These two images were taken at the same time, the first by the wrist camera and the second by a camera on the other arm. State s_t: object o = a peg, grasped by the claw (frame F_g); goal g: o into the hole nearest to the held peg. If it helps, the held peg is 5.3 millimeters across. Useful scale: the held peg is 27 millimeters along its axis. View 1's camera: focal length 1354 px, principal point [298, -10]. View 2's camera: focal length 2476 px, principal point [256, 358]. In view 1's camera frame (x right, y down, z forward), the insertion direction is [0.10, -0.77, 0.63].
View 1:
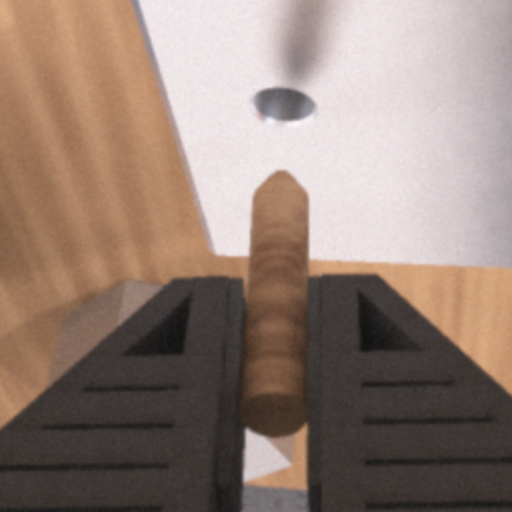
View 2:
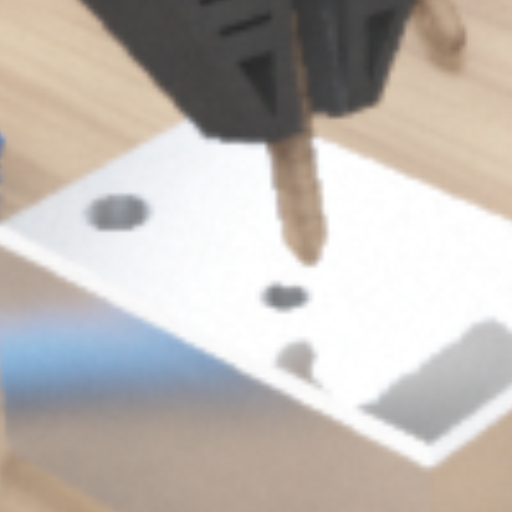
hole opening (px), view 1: [283, 107]
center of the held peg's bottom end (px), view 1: [281, 177]
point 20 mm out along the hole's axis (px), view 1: [257, 302]
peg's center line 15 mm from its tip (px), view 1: [277, 295]
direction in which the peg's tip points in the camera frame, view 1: [0.01, -0.55, 0.84]
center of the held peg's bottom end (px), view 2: [310, 266]
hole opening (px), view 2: [285, 295]
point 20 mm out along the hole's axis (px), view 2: [281, 138]
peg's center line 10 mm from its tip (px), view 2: [296, 178]
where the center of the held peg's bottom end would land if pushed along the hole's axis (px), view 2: [311, 307]
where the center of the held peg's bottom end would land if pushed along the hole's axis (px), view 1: [287, 130]
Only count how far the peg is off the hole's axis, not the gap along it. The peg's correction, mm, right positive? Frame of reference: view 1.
-0.7 mm
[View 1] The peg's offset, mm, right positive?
0.7 mm
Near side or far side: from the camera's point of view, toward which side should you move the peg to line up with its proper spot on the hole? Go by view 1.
Near side
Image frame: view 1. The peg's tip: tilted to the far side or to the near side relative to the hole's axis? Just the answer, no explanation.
far side
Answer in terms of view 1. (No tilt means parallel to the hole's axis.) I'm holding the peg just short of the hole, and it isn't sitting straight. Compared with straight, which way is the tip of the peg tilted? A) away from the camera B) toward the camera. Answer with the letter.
A
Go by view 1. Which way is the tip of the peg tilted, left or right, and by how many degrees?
Left, 4 degrees
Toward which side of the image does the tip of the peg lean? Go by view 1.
Left
